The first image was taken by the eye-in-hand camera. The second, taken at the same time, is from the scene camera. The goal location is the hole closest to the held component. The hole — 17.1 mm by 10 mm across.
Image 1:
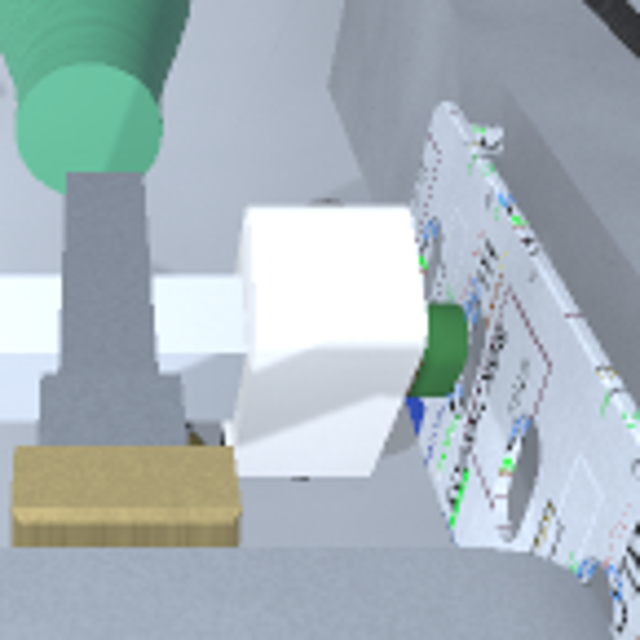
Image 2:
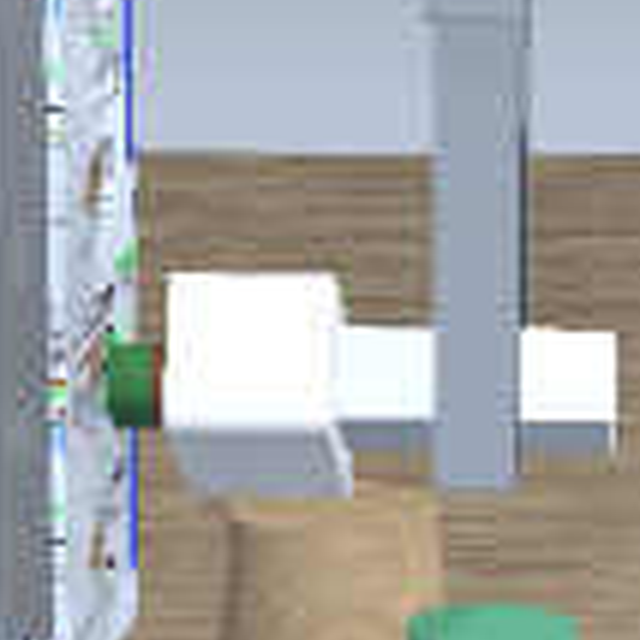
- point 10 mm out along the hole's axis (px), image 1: (393, 355)

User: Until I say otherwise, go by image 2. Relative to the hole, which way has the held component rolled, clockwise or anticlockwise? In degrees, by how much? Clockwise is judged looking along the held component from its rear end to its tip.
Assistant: 27° clockwise
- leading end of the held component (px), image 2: (111, 385)

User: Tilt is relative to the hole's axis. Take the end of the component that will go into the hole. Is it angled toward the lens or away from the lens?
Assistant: Toward the lens

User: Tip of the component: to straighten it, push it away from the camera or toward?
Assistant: Away
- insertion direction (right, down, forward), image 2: [-0.98, -0.03, 0.18]
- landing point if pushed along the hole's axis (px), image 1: (461, 351)

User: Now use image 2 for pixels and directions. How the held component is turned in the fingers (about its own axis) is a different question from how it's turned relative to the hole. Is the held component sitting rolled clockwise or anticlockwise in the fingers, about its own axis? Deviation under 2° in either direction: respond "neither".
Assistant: clockwise
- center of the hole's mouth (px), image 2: (102, 366)
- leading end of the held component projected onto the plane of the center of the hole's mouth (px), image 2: (102, 385)
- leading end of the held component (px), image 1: (453, 350)
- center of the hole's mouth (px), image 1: (466, 361)
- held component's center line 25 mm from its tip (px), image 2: (303, 388)
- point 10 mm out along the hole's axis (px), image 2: (178, 369)
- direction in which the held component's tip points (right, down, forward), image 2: [-1.00, -0.01, 0.09]

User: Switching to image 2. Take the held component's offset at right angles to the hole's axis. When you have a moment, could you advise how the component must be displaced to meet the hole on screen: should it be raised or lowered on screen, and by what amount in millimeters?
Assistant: Raised, 2.5 mm
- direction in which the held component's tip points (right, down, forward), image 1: [1.00, 0.00, 0.00]
